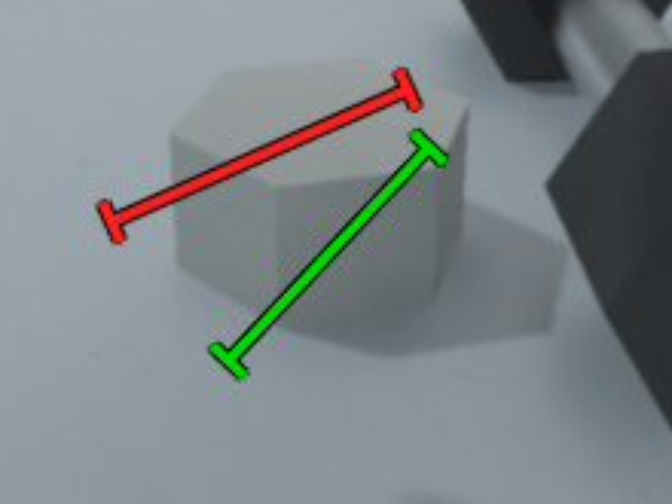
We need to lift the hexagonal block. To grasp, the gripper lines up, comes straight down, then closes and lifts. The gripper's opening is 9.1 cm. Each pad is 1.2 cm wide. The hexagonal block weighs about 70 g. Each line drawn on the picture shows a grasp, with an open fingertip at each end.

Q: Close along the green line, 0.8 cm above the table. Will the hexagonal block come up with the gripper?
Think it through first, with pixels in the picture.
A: Open fingertips: (228, 360) and (428, 147)
Way in: clear.
The fingers overlap it by 2.3 cm from their tips.
Width at the pads: 5.8 cm
Once gripped, the pads press on it about 10° from head-on.
Weight: about 70 g
Center of mass: (323, 182), 0.8 cm horizontally from the middle of where it's gripped
The pads can hold that.
Answer: Yes
